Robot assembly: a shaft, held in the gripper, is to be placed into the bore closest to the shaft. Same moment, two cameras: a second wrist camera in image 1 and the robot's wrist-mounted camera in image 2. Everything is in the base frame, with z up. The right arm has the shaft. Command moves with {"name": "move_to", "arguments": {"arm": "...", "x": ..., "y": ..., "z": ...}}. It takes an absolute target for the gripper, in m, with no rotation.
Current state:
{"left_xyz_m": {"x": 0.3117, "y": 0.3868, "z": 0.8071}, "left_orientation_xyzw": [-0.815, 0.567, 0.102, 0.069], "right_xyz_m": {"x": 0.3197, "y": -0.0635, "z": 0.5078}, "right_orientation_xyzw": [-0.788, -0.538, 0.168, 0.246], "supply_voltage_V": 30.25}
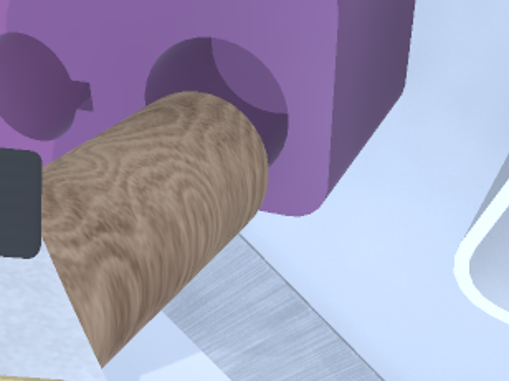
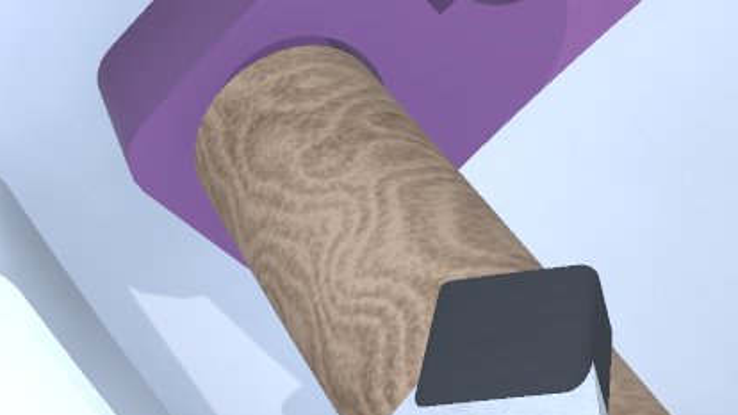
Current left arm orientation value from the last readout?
[-0.815, 0.567, 0.102, 0.069]
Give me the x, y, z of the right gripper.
{"x": 0.3197, "y": -0.0635, "z": 0.5078}
